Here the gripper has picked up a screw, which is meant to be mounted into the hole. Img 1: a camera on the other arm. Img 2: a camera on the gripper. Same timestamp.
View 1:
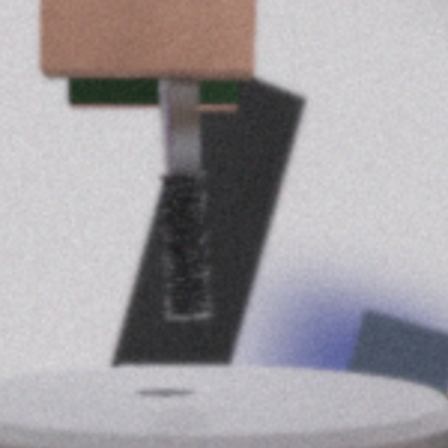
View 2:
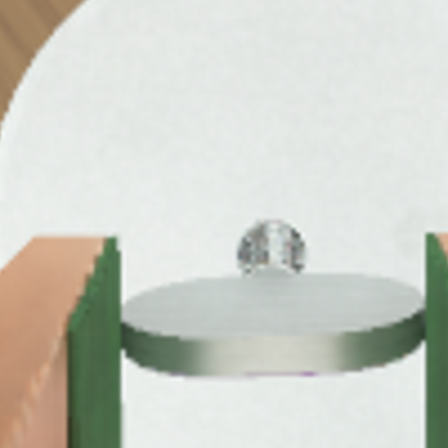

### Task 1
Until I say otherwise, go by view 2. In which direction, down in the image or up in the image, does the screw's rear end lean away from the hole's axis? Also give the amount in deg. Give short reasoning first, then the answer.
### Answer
Tip at (272, 246)
20 mm back along its center line: (272, 315)
If it were straight, that would be at (272, 301)
The difference has a component of 13.5 px down in the image
At about 13.22 px/mm, that's 13.5 / 13.22 = 1.0 mm
Its rear end leans asin(1.0 / 20) = 3° that way, so its tip points up in the image
So: down, 3°

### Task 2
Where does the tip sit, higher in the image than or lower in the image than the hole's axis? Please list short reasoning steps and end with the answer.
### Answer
Tip at (272, 246), hole at (272, 255)
Gap along the axis ≈ 7.7 mm
Pushed straight in, it lands at (272, 228)
Its miss has a component of 26.8 px up in the image
Scale that way ≈ 11.0 px/mm
Offset = 26.8 / 11.0 = 2.4 mm
So: higher
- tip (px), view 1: (188, 317)
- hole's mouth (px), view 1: (165, 392)
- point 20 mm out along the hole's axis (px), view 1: (164, 196)
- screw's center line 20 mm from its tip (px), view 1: (178, 120)
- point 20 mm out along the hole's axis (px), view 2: (272, 308)
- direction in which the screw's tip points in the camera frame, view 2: [0.03, -0.14, 0.99]
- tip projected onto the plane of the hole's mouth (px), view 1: (189, 392)

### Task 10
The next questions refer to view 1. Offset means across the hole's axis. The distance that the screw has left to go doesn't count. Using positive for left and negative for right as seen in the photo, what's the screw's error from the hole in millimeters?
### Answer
-2.4 mm

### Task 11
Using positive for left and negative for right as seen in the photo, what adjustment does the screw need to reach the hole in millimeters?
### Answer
+2.4 mm
